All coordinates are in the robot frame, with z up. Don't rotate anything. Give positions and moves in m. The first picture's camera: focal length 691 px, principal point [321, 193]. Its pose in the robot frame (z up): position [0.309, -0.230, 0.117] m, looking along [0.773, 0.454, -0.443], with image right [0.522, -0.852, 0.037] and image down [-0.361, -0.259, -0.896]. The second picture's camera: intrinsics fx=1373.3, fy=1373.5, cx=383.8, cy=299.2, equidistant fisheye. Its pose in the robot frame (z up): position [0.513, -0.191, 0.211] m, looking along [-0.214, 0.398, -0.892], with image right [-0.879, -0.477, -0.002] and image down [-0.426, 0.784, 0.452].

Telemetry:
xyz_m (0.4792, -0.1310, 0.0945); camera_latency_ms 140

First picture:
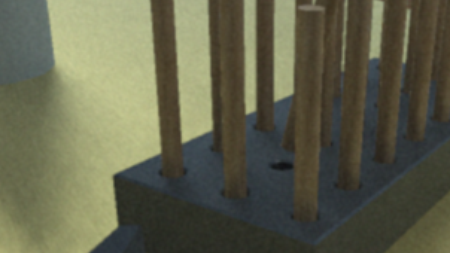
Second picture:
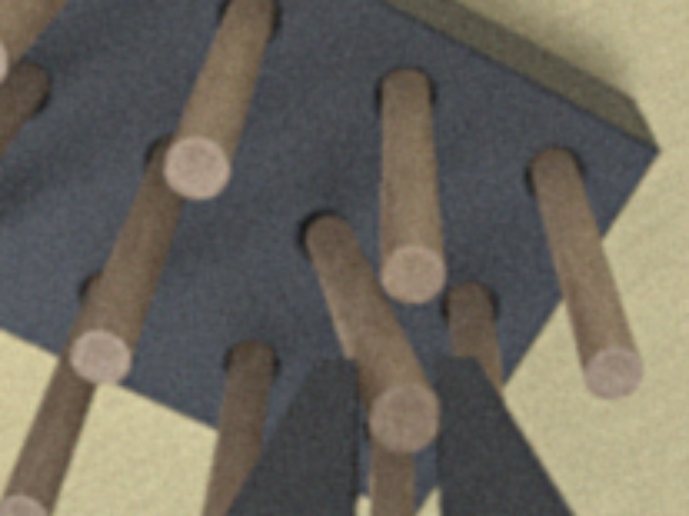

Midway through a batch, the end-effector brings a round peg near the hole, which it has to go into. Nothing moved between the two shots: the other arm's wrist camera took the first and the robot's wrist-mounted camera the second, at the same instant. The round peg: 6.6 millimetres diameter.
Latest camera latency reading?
140 ms
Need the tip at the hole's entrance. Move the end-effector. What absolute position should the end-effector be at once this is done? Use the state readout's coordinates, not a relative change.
(0.4787, -0.1279, 0.0876)
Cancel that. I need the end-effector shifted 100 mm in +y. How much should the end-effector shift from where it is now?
(0.0000, 0.1000, 0.0000)
